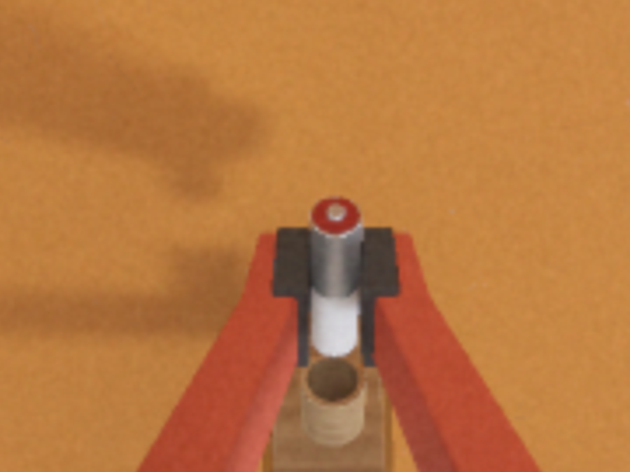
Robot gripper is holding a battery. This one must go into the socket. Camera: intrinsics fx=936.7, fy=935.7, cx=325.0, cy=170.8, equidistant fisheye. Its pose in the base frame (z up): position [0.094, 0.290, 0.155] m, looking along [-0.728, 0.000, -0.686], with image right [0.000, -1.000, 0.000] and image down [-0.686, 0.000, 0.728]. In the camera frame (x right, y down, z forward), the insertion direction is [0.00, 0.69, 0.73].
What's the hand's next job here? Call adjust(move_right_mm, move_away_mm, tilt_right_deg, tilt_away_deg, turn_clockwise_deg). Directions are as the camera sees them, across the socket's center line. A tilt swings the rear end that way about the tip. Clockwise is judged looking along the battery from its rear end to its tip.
adjust(-0.2, 0.0, 0, 0, 0)
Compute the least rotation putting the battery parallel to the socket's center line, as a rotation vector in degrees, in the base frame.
[0, 0, 0]
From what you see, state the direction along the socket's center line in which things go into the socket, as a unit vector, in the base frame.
[-1.00, 0.00, 0.00]
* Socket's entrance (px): (332, 379)
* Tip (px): (334, 337)
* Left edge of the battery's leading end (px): (312, 337)
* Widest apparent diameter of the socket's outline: 52 px
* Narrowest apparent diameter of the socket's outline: 44 px
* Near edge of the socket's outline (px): (332, 401)
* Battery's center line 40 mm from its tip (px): (335, 227)
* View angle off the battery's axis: 33 deg
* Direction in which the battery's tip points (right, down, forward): [0.00, 0.69, 0.73]
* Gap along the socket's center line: 19.0 mm
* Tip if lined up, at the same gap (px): (333, 337)
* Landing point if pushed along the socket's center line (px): (333, 379)
